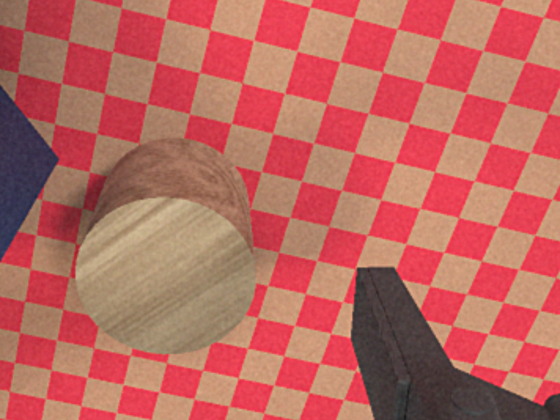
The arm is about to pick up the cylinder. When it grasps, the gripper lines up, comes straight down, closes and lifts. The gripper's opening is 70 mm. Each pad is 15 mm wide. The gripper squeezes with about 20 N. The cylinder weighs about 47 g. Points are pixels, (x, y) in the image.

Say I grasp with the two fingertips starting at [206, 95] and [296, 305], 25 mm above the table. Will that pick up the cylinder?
No.
